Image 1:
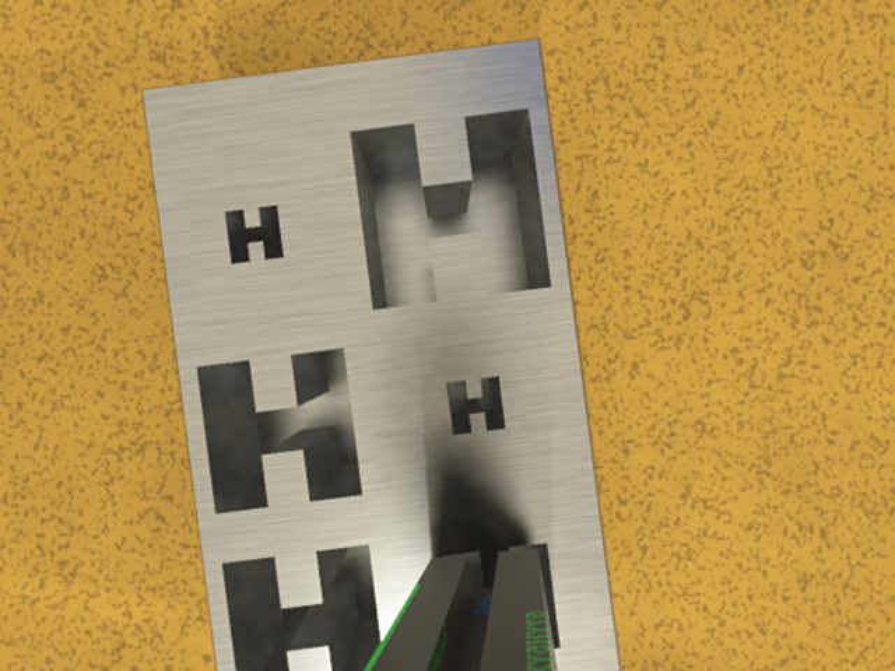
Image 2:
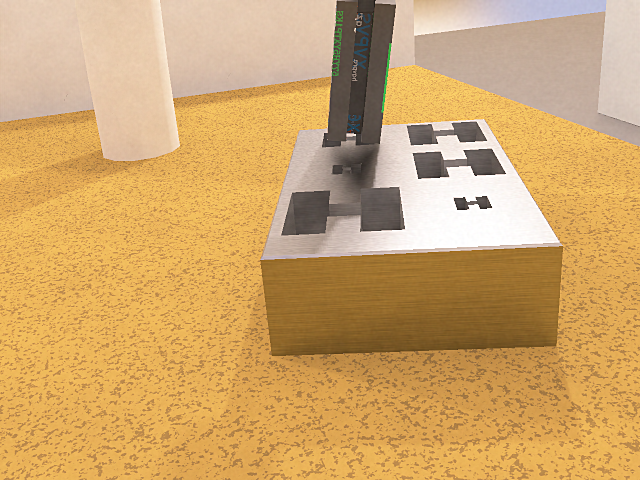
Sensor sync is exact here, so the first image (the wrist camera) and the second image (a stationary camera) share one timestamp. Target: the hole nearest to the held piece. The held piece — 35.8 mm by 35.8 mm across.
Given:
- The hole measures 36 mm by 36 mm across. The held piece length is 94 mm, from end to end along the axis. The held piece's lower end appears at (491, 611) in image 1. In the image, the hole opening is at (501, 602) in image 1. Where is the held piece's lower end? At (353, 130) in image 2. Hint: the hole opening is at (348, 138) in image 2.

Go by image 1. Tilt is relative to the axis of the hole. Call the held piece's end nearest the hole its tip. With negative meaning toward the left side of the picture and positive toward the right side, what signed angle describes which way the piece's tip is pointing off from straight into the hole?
+7.6°

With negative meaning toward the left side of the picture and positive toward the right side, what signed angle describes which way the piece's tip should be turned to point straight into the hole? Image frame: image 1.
-7.6°
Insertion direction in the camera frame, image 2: [0.08, 0.91, 0.40]
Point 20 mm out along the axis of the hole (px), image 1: (509, 643)
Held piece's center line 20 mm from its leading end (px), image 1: (487, 643)
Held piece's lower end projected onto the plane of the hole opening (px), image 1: (490, 600)
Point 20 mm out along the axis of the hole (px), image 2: (346, 110)
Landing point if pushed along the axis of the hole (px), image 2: (353, 138)
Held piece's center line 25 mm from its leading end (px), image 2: (356, 97)

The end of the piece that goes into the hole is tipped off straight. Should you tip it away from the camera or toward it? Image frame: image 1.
toward

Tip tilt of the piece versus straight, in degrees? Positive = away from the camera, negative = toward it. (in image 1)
+11.0°

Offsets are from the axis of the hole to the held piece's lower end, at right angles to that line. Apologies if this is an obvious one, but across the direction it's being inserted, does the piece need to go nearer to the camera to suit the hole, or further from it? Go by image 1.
further

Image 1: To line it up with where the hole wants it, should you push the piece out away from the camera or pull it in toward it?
Push out
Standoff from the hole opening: 5.9 mm

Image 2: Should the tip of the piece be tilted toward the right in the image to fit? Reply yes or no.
yes

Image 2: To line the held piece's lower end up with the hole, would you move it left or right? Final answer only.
Left

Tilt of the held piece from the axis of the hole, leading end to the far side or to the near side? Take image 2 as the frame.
Far side

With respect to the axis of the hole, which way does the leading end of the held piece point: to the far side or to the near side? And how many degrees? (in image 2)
10.9 deg to the far side
